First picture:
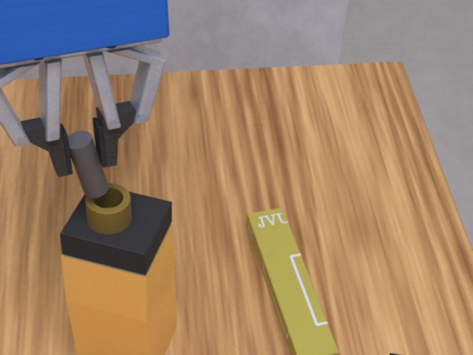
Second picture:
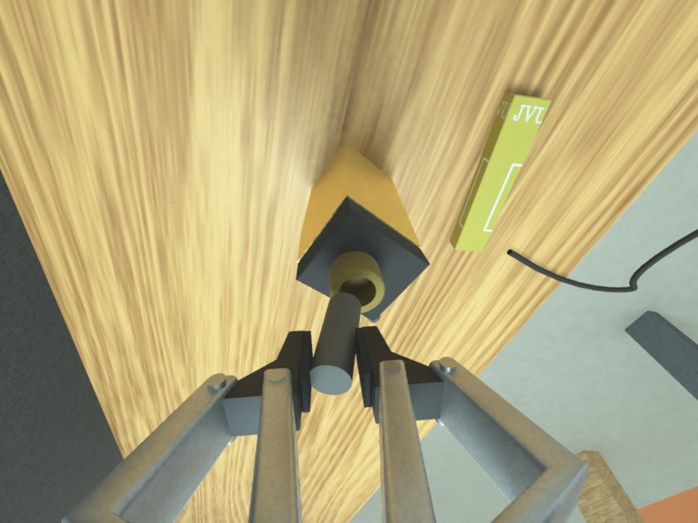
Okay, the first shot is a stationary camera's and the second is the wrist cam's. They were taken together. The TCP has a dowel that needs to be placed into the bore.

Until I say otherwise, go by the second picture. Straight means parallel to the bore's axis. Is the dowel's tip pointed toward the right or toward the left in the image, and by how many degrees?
Toward the right, 11.1°
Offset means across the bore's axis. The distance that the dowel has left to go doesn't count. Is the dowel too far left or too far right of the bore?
left
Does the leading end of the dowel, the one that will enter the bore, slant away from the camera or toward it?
away
